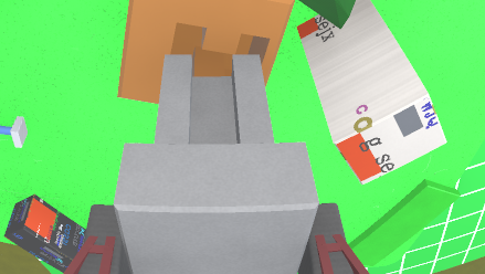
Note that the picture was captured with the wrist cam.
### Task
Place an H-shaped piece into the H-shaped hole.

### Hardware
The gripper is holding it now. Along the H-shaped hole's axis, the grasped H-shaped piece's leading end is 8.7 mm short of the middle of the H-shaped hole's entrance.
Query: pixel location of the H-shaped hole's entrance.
x=214, y=68
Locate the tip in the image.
x=211, y=91
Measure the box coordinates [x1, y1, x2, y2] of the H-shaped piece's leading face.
[165, 54, 259, 124]
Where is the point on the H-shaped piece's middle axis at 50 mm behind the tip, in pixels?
x=214, y=199
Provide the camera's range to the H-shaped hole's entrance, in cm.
17.5 cm
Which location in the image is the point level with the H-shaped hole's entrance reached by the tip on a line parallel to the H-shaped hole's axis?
x=211, y=77
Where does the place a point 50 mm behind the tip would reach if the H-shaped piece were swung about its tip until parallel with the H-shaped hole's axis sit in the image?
x=214, y=199
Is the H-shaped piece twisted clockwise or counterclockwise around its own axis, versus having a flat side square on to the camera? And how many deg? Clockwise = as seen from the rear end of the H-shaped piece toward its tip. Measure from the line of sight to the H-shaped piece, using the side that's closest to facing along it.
Clockwise, 1 deg
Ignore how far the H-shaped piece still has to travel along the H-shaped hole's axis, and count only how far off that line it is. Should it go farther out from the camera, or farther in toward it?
Farther in toward the camera, 4.2 mm.
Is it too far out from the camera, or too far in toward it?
Too far out from the camera, 4.2 mm.
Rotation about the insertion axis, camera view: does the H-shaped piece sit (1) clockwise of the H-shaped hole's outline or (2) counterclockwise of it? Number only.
2
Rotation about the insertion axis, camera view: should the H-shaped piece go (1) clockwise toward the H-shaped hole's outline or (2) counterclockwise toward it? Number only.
1
